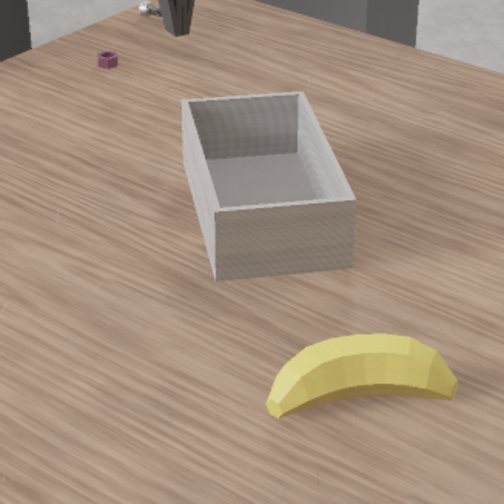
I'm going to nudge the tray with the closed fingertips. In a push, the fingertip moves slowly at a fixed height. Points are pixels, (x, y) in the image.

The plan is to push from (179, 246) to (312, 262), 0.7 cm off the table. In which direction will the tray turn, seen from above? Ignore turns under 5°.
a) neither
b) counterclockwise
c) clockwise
b
